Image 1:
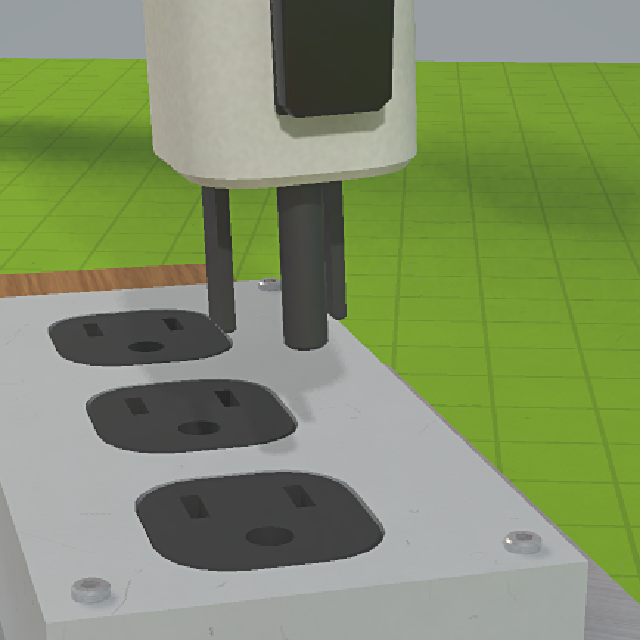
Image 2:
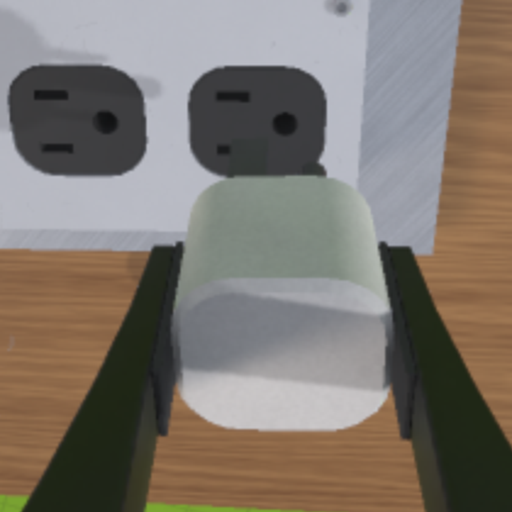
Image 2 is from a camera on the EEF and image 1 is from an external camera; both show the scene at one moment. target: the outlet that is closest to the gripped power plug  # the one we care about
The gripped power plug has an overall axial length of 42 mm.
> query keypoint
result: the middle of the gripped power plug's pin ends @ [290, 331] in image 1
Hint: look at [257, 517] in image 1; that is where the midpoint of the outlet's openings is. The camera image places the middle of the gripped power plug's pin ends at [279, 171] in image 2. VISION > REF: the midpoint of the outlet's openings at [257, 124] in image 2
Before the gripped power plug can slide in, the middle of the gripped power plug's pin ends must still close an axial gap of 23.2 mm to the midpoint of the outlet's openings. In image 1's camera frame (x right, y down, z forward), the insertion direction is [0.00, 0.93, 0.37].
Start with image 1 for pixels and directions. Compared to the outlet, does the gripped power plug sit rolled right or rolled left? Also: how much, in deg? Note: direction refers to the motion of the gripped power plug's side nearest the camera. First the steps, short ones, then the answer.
Across its tip, its midline runs from [228, 339] to [352, 324]
Matched to the outlet, that would run from [227, 339] to [352, 324]
So it's rolled about 2° right
Final answer: Right, 2 degrees
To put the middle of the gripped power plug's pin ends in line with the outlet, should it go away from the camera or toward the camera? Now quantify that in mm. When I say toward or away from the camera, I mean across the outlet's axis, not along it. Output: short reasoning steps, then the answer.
Image 1: tip at [290, 331], outlet at [257, 517]
Image 2: tip at [279, 171], outlet at [257, 124]
Let g be the gap along the axis, d the offset away from image 1's camera, and s the offset to the right in image 1
s ≈ 3.9 mm
In image 1 it looks 20.3 mm out along the axis: 0.93 g + 0.38 d = 20.3
In image 2 it looks 4.1 mm across the axis (right is positive): -0.97 d + 0.24 s = 4.1
Solving: g = 23.2 mm, d = -3.3 mm
Final answer: Away, 3.3 mm
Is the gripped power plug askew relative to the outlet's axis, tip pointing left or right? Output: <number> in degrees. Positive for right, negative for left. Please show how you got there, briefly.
Tip at [290, 331]
20 mm back along its center line: [282, 148]
If it were straight, that would be at [290, 148]
The difference has a component of 7.7 px left
At about 9.48 px/mm, that's 7.7 / 9.48 = 0.8 mm
Its back end leans asin(0.8 / 20) = 2° that way, so its tip points right
Final answer: 2
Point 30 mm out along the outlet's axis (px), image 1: [254, 264]
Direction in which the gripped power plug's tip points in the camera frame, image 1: [0.04, 0.93, 0.37]
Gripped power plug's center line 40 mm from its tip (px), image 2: [282, 354]
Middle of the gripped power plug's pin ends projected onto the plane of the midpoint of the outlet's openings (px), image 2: [276, 111]
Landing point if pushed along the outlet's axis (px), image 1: [291, 527]
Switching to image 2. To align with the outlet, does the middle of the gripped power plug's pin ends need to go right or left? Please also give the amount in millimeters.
Left, 4.2 mm
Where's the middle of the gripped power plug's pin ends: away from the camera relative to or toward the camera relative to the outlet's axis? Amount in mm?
Toward, 2.9 mm
